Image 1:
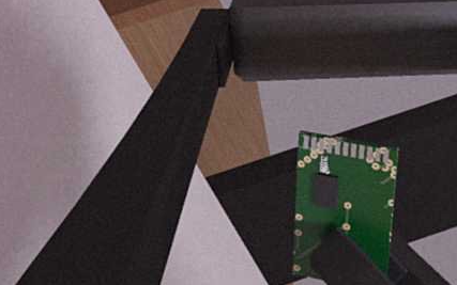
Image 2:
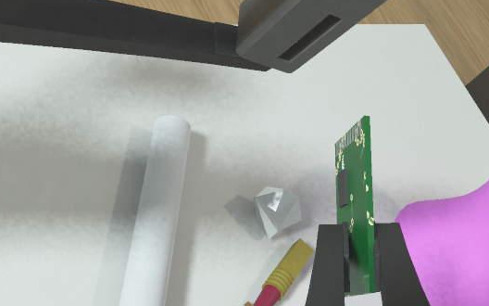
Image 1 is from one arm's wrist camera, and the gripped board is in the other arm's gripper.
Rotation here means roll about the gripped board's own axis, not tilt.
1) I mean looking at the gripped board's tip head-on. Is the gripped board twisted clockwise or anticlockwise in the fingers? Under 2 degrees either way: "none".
Anticlockwise
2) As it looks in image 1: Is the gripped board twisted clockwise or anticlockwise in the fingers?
Anticlockwise
